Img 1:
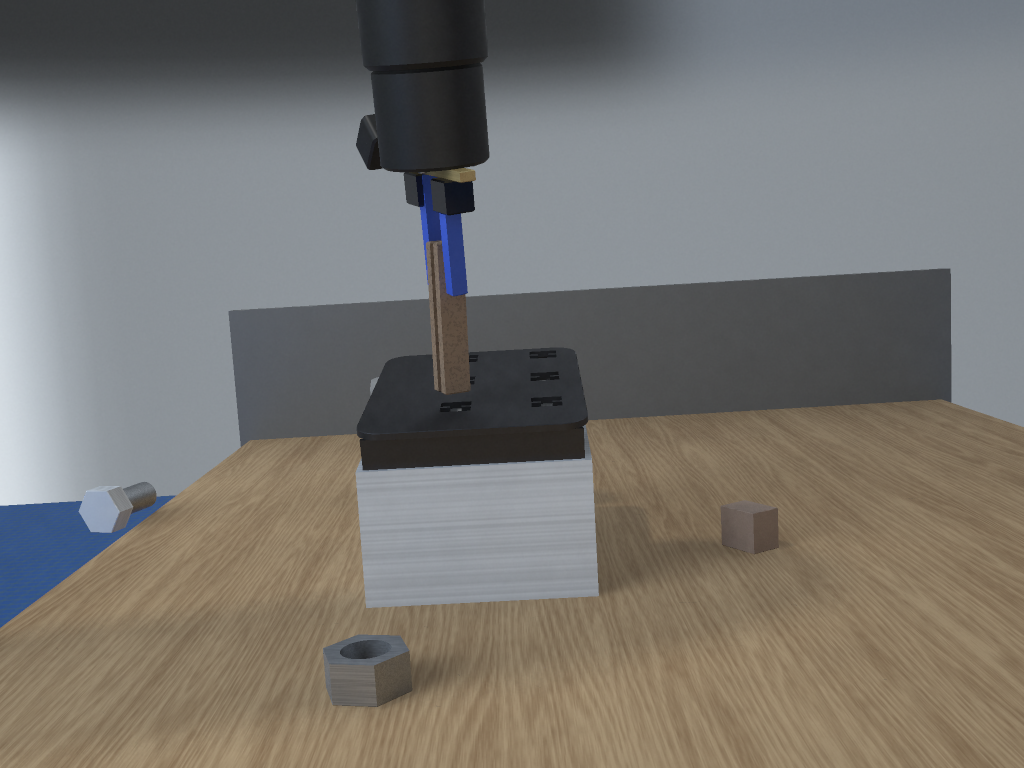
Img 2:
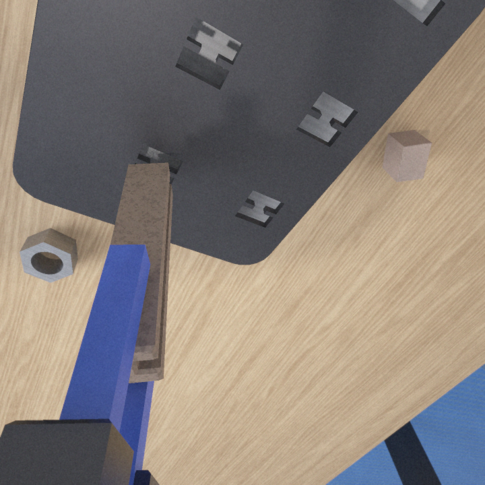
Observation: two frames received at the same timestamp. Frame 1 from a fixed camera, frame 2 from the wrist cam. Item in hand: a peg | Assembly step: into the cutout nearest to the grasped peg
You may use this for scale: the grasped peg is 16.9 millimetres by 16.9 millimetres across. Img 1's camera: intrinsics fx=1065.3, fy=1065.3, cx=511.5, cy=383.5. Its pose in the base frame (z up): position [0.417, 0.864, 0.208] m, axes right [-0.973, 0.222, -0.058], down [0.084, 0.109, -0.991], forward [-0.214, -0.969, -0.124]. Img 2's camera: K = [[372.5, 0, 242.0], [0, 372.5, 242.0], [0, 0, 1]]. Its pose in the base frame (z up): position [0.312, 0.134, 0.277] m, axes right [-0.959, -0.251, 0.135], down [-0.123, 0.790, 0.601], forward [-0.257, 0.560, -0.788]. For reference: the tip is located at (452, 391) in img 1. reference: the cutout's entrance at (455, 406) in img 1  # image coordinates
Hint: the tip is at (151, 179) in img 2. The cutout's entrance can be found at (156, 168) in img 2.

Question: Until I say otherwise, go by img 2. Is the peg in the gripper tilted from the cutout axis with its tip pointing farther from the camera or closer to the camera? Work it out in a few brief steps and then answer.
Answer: Tip at (151, 179)
30 mm back along its center line: (146, 220)
If it were straight, that would be at (142, 224)
The difference has a component of 4.2 px closer to the camera
At about 1.86 px/mm, that's 4.2 / 1.86 = 2.3 mm
Its rear end leans asin(2.3 / 30) = 4° that way, so its tip points farther from the camera
Answer: farther

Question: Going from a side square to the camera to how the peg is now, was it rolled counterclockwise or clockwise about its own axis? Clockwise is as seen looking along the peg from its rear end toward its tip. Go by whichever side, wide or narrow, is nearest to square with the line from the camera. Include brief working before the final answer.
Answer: Across its tip, its midline runs from (134, 179) to (168, 178)
Square to the camera, that would run from (134, 176) to (168, 181)
So it's rolled about 15° counterclockwise
Answer: counterclockwise

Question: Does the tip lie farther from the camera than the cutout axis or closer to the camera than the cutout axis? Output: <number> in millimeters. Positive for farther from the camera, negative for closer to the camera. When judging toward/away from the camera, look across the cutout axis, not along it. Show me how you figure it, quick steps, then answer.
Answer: Img 2: tip at (151, 179), cutout at (156, 168)
Img 1: tip at (452, 391), cutout at (455, 406)
Let g be the gap along the axis, d the offset away from img 2's camera, and s the offset to the right in img 2
s ≈ -1.1 mm
In img 2 it looks 4.9 mm out along the axis: 0.58 g + 0.82 d = 4.9
In img 1 it looks 9.6 mm out along the axis: 0.95 g - 0.3 d + 0.03 s = 9.6
Solving: g = 9.8 mm, d = -1.0 mm
Answer: -1.0

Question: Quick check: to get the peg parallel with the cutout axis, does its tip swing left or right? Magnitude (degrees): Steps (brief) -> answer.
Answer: Tip at (151, 179)
30 mm back along its center line: (146, 220)
If it were straight, that would be at (142, 224)
The difference has a component of 2.6 px right
At about 2.65 px/mm, that's 2.6 / 2.65 = 1.0 mm
Its rear end leans asin(1.0 / 30) = 2° that way, so its tip points left
Answer: right, 2°

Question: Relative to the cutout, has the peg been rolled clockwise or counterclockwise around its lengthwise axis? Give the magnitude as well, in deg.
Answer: counterclockwise, 28°

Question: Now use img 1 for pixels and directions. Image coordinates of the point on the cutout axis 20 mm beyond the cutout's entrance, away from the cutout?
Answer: (453, 375)

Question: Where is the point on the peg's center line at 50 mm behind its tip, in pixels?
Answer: (448, 311)

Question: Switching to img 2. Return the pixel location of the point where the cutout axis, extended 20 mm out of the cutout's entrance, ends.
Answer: (151, 195)

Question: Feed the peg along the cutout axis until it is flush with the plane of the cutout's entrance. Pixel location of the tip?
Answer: (154, 166)

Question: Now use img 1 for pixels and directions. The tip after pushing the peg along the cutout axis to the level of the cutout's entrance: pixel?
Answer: (453, 406)

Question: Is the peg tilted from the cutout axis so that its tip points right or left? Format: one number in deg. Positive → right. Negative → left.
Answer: -1
